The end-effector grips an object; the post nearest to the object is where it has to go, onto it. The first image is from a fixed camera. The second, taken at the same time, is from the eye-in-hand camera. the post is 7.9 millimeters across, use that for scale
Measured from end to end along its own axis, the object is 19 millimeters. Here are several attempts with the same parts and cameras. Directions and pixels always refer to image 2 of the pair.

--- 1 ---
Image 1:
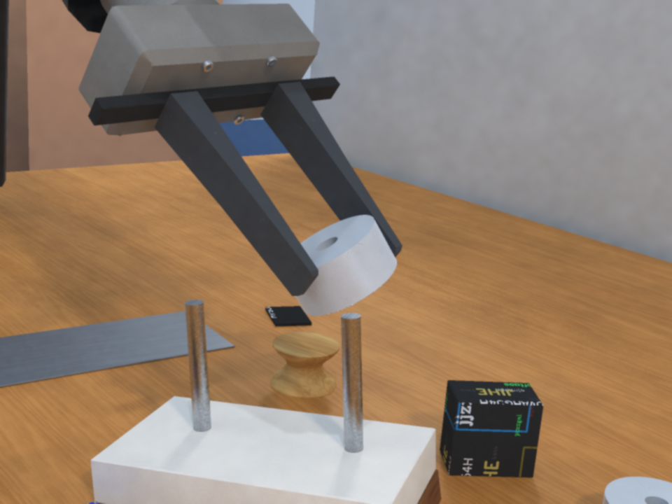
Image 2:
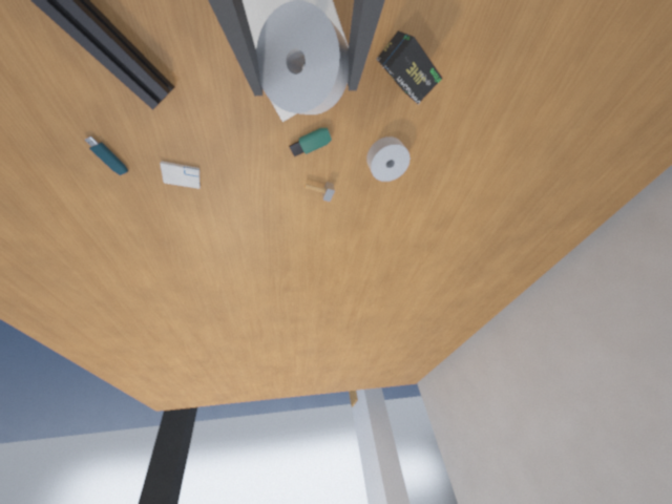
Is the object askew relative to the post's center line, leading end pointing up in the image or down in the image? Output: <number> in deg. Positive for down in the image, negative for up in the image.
13.8
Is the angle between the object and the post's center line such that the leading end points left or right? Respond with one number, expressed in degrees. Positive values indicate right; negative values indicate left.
22.8
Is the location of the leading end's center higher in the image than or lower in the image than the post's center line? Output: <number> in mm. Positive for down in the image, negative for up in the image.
0.0
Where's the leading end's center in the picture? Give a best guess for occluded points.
[311, 69]
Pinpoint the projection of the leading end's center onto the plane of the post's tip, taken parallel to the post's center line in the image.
[310, 67]

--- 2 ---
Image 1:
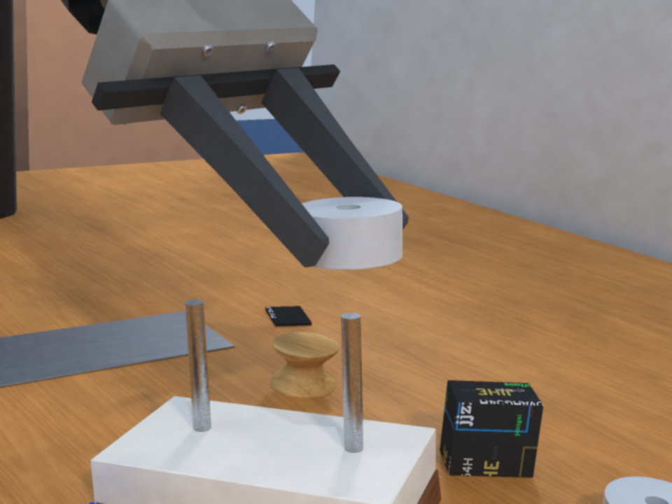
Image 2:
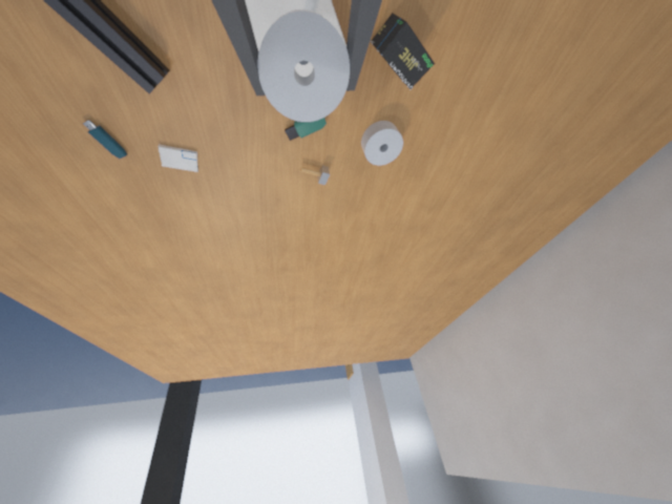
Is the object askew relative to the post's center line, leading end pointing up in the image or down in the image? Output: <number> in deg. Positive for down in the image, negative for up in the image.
0.0
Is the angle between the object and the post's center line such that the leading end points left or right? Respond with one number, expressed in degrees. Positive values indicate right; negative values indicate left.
0.0
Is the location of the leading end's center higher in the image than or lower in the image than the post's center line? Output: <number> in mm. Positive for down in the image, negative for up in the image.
0.0
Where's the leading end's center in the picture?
[303, 65]
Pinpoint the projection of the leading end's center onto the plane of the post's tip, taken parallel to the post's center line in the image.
[303, 56]
